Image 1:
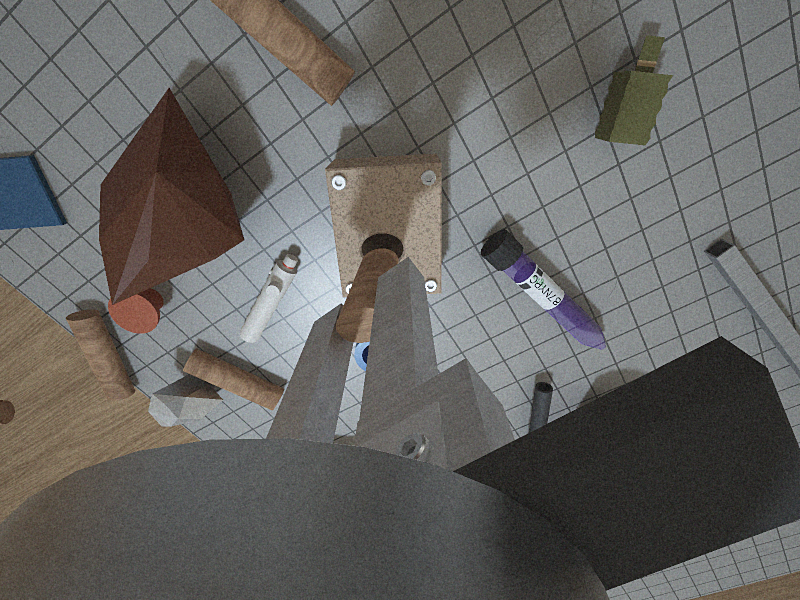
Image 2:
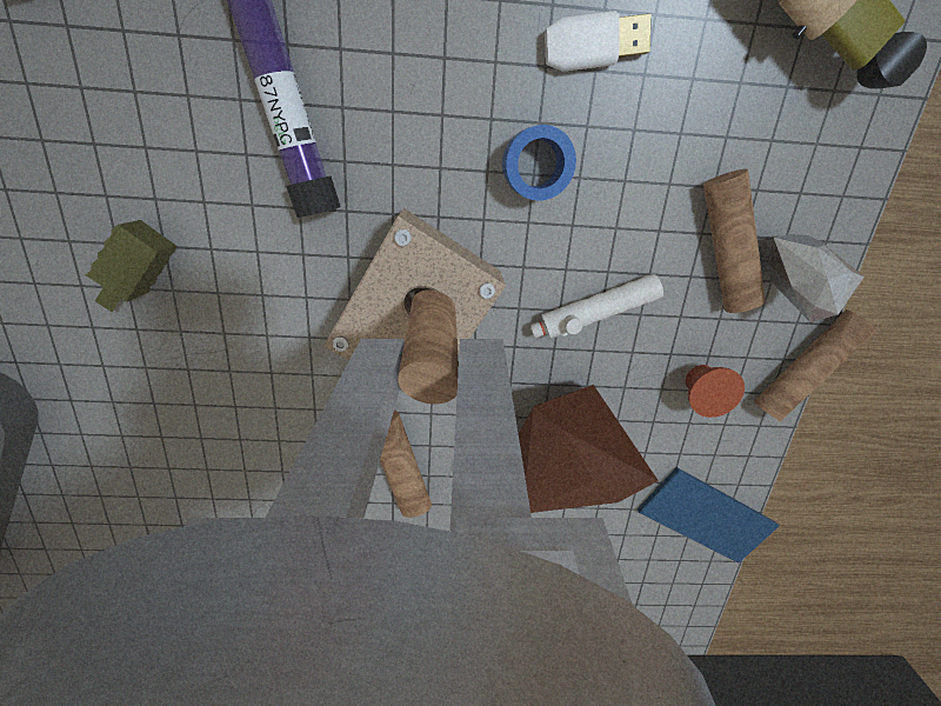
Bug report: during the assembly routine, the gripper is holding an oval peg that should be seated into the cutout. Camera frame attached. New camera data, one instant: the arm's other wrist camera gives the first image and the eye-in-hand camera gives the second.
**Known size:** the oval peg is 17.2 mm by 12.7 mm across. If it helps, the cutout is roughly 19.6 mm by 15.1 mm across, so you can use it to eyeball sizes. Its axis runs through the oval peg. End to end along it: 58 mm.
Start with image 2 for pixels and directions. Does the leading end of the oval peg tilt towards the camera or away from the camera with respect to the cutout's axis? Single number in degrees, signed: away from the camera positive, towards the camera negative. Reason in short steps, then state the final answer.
If it were straight, the oval peg would be seen about 18° from end-on
It's seen about 21° from end-on
Its back end leans 21 - 18 = 3° away from the camera, so its leading end points towards the camera
Final answer: -3

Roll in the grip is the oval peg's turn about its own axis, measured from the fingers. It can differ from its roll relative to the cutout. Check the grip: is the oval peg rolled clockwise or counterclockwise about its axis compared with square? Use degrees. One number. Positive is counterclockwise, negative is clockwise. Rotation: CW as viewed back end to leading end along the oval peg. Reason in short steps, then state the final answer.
Across its leading end, its midline runs from [412, 299] to [454, 313]
Square in the fingers, that would run from [411, 306] to [456, 306]
So it's rolled about 21° clockwise
Final answer: -21

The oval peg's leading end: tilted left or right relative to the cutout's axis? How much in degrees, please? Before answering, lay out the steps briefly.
Leading end at [434, 306]
50 mm back along its center line: [430, 368]
If it were straight, that would be at [428, 359]
The difference has a component of 3.2 px right
At about 3.5 px/mm, that's 3.2 / 3.5 = 0.9 mm
Its back end leans asin(0.9 / 50) = 1° that way, so its leading end points left
Final answer: Left, 1°

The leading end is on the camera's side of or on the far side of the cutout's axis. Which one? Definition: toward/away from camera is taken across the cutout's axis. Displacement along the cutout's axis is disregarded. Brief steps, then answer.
Image 2: leading end at [434, 306], cutout at [427, 308]
Image 1: leading end at [379, 262], cutout at [382, 249]
Let g be the gap along the axis, d the offset away from image 2's camera, and s the offset to the right in image 2
s ≈ 2.5 mm
In image 2 it looks -1.2 mm out along the axis: 0.31 g + 0.95 d - 0.02 s = -1.2
In image 1 it looks 5.7 mm out along the axis: 0.36 g - 0.76 d + 0.54 s = 5.7
Solving: g = 5.6 mm, d = -3.1 mm
Final answer: Camera's side

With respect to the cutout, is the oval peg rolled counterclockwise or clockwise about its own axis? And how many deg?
Counterclockwise, 12°

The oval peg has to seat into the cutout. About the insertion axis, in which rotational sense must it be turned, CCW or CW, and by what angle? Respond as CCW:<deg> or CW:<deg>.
CW:12

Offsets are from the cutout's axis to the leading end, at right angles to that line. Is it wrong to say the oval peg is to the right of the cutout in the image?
No
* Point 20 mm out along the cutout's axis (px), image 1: [379, 267]
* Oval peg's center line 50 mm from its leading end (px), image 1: [365, 313]
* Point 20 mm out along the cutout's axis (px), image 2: [424, 325]
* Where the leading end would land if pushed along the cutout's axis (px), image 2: [434, 302]
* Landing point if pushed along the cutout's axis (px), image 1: [380, 257]
